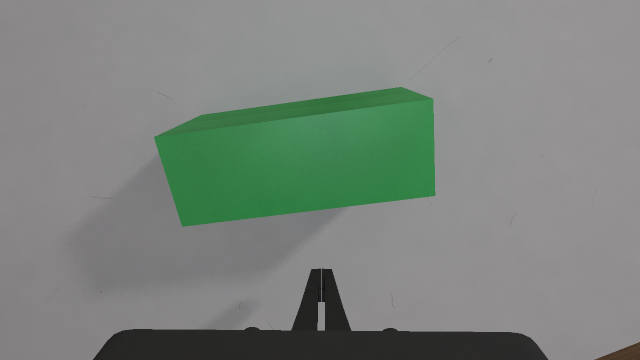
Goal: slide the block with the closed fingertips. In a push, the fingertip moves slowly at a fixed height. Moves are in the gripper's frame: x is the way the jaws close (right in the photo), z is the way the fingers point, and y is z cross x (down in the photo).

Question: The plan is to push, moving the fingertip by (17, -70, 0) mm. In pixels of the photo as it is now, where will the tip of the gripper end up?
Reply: (372, 103)

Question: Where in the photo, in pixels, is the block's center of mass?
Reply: (302, 150)

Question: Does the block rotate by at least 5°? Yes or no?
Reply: Yes

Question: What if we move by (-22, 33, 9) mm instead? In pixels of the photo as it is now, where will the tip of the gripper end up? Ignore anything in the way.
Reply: (276, 319)
